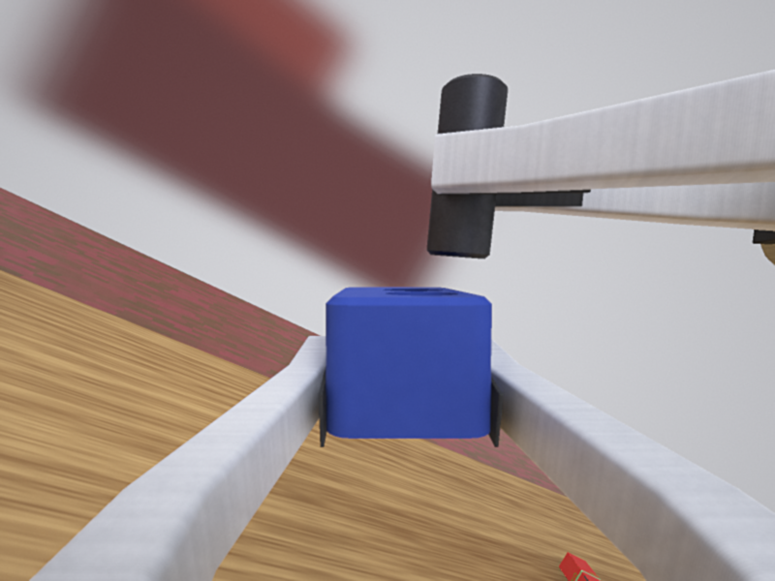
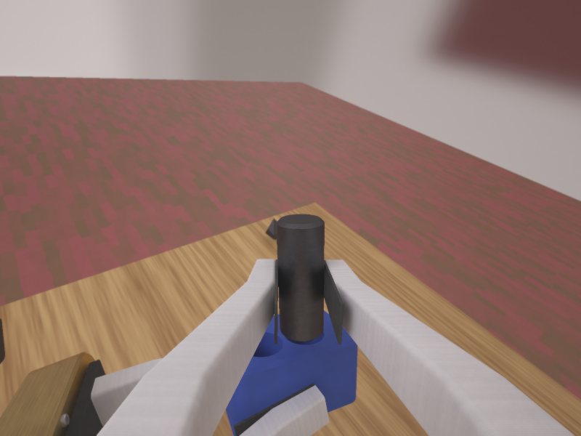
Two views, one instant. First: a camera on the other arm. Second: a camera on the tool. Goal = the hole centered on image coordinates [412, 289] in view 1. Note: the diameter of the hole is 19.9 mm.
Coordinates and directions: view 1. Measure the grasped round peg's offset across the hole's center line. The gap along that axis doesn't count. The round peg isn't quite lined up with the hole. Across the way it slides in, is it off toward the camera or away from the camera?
toward

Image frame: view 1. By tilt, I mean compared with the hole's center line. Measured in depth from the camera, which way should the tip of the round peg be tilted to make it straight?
Toward the camera

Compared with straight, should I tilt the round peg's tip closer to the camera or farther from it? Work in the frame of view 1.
Closer to the camera.

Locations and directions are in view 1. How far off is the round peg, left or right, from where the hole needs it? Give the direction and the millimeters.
14 mm right

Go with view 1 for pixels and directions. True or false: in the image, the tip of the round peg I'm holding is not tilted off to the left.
False

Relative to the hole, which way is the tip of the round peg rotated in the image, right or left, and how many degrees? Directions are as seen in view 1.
Left, 5 degrees
